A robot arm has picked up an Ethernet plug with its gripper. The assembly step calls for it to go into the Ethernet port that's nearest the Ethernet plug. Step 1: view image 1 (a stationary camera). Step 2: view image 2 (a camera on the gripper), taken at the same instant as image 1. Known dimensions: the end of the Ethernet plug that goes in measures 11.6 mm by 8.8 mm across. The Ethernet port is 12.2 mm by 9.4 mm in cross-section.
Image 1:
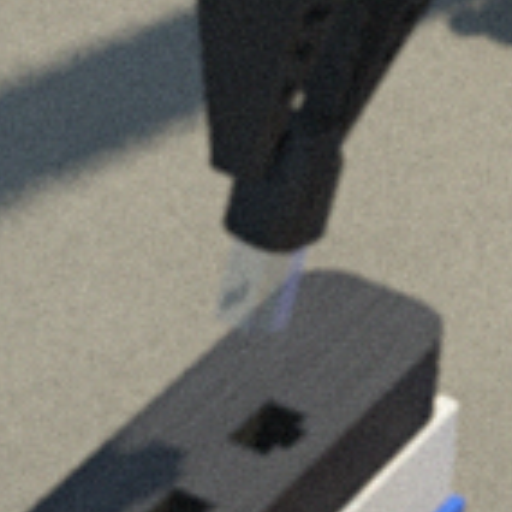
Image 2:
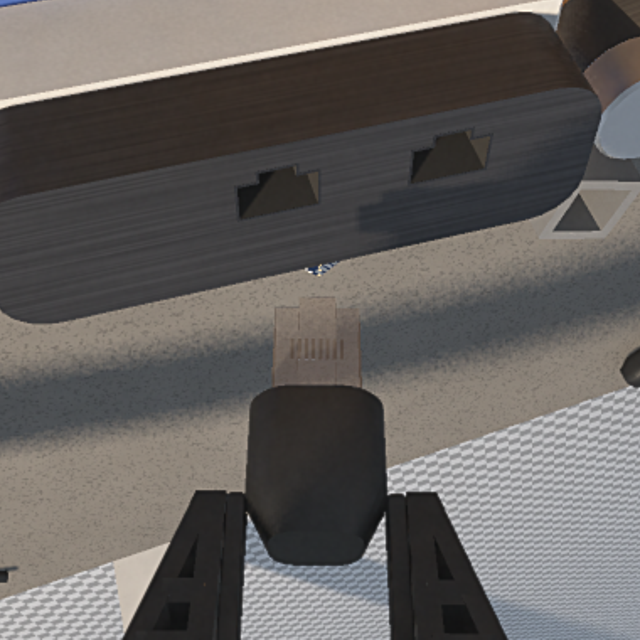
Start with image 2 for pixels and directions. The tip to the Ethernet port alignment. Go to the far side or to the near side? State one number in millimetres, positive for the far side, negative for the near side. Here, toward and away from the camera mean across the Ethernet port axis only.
-4

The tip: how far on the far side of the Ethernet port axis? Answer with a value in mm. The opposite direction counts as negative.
4

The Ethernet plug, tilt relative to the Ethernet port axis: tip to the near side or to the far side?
Far side

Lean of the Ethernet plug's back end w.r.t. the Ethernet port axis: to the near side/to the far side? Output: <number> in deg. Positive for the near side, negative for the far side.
8

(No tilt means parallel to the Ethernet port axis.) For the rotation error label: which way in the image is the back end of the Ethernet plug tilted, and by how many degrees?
Left, 15°

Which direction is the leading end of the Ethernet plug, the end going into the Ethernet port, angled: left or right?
right
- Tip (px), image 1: (249, 317)
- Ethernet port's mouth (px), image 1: (266, 427)
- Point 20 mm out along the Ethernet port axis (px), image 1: (270, 328)
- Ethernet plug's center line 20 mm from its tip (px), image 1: (280, 202)
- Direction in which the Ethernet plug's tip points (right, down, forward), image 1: [-0.22, 0.83, 0.51]
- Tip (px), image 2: (317, 321)
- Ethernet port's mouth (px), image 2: (278, 195)
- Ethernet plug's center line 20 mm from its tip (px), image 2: (316, 446)
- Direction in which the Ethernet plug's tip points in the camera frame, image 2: [0.01, -0.72, 0.69]
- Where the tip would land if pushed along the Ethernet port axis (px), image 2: (280, 212)
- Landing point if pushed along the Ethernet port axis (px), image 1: (246, 419)

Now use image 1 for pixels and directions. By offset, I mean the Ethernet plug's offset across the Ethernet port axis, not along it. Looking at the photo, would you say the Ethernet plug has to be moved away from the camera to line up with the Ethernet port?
No

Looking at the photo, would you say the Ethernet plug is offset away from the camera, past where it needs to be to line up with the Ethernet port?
Yes
